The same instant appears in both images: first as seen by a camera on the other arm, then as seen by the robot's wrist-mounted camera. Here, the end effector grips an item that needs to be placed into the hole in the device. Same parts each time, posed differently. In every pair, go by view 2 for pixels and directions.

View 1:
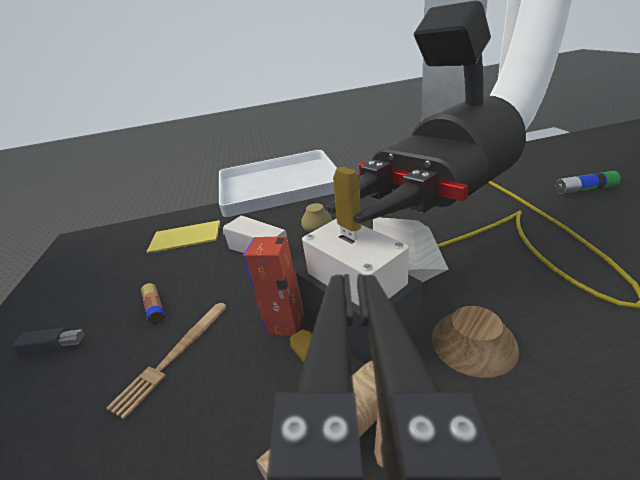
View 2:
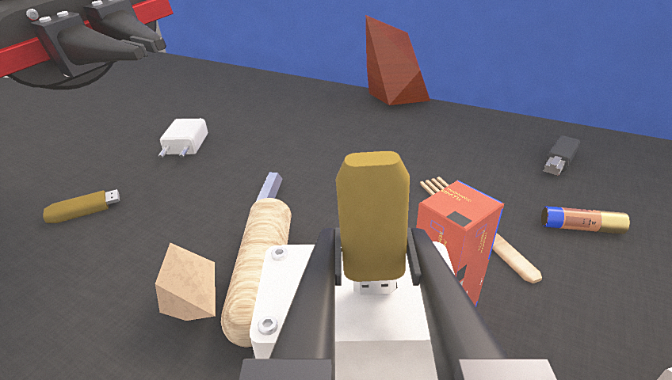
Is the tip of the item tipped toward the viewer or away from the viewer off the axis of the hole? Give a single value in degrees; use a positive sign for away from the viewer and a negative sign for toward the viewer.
0
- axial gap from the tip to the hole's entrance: 0.15 cm

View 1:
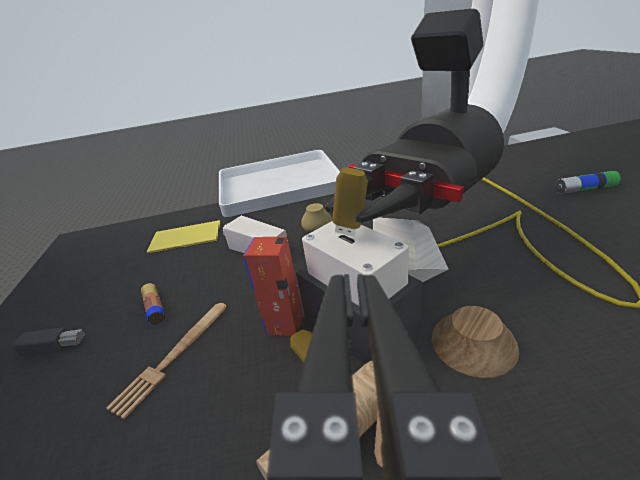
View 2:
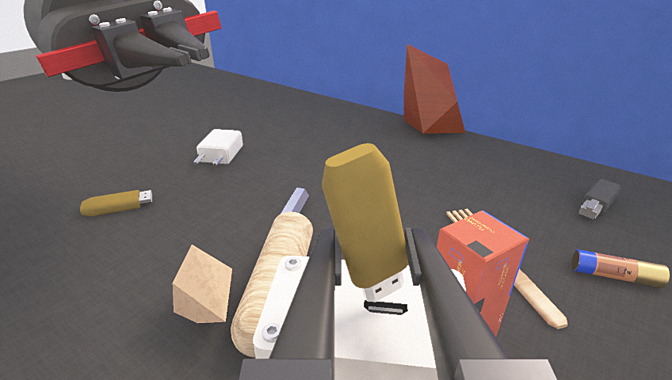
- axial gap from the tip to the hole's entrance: 0.60 cm

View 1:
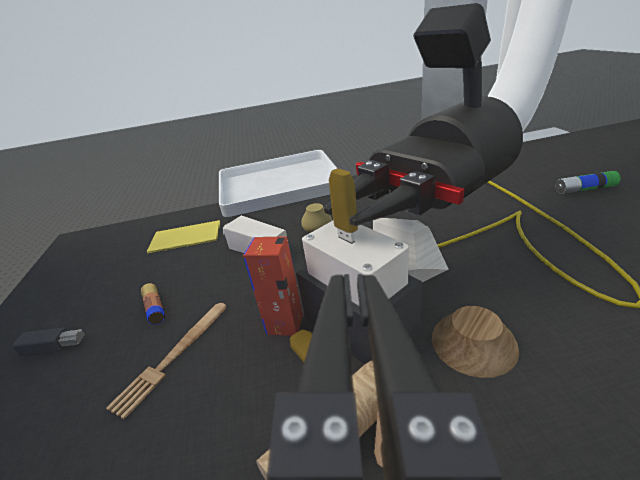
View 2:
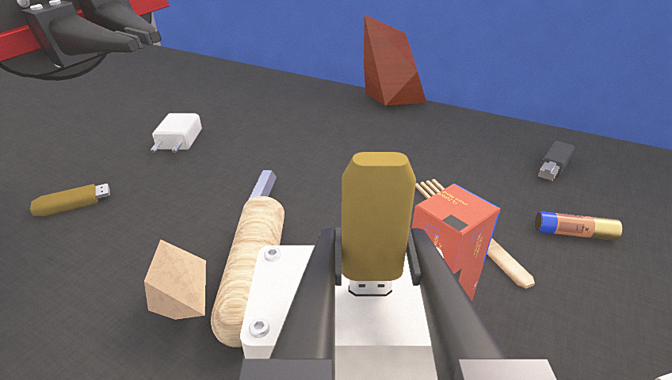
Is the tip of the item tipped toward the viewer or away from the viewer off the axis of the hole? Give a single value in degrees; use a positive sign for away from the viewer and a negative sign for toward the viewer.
0
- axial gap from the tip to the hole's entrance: 0.06 cm
